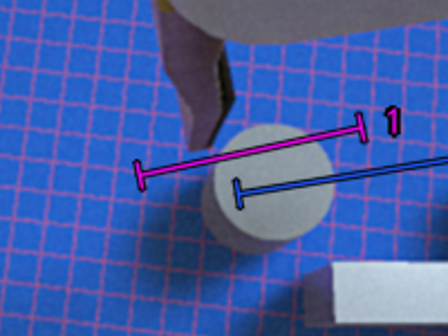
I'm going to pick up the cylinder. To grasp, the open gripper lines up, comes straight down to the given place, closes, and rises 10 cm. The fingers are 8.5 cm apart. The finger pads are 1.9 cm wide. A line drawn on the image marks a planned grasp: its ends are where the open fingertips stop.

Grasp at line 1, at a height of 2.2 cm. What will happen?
It's held firmly, and lifts cleanly.
